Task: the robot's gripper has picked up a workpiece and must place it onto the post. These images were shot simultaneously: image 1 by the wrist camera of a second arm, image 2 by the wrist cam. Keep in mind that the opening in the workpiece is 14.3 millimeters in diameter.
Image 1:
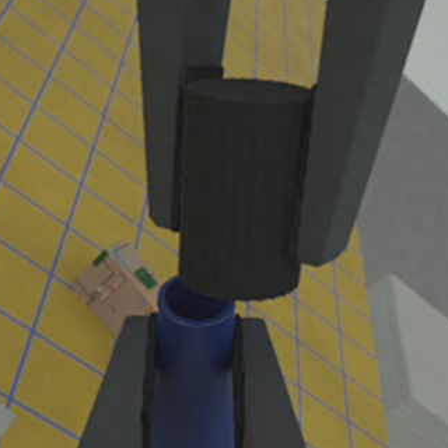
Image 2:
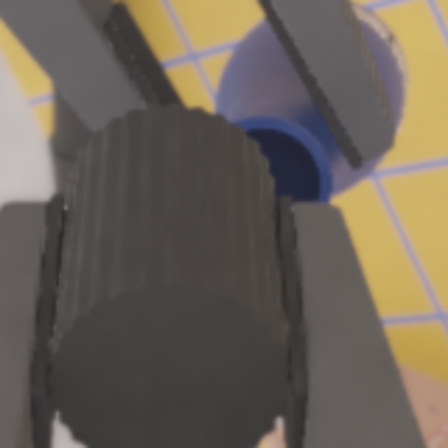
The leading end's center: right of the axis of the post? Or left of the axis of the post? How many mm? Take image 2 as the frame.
Left, 7.9 mm

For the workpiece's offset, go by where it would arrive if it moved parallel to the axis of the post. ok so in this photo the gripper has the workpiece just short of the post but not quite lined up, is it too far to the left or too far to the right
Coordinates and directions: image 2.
too far to the left

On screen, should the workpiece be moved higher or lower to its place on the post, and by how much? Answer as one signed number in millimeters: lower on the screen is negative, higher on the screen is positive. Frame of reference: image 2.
-0.8 mm

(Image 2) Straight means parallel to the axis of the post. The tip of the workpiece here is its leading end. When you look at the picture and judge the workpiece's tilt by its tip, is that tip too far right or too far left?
The tip is too far left.

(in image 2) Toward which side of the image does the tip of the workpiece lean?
Left

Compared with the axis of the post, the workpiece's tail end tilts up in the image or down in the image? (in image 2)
Down

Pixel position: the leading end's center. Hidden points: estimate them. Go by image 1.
(238, 276)

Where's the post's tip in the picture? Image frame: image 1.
(196, 297)

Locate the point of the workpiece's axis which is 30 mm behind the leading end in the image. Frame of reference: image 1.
(251, 90)

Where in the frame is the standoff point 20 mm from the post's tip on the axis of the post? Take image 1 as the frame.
(200, 206)

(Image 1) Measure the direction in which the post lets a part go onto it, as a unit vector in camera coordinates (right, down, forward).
[-0.04, 0.72, 0.70]

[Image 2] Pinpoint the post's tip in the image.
(265, 182)

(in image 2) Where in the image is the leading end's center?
(171, 193)

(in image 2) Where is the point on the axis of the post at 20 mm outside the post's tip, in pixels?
(238, 231)

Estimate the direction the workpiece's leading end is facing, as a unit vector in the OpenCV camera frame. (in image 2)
[-0.02, -0.52, 0.86]

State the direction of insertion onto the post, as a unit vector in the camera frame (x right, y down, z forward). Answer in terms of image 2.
[0.14, -0.22, 0.96]

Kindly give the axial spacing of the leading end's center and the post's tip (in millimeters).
9.3 mm

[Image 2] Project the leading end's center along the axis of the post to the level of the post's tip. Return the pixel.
(187, 173)

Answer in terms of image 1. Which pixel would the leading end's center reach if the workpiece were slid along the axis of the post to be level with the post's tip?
(235, 316)
